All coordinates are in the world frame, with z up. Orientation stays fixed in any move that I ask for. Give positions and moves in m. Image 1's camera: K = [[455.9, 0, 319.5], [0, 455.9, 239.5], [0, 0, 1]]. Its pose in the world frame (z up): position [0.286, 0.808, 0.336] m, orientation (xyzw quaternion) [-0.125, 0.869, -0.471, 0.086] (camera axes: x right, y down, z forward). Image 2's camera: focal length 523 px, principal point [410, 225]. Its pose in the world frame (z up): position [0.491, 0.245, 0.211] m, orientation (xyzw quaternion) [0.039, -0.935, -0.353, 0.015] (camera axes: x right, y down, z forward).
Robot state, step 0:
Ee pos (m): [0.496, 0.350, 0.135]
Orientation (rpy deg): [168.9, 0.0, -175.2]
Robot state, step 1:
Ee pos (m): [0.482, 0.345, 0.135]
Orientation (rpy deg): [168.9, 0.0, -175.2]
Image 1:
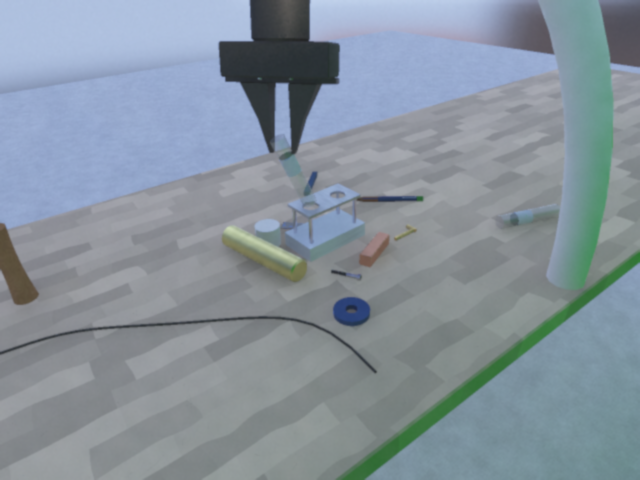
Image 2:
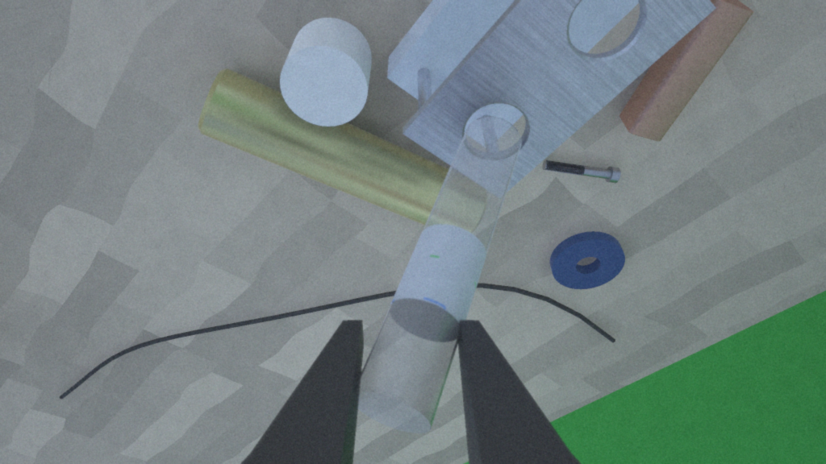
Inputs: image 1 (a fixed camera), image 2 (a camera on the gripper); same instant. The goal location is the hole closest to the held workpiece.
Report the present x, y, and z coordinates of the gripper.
[0.482, 0.345, 0.135]
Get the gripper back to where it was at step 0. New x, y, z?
[0.496, 0.350, 0.135]
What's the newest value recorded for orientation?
[168.9, 0.0, -175.2]
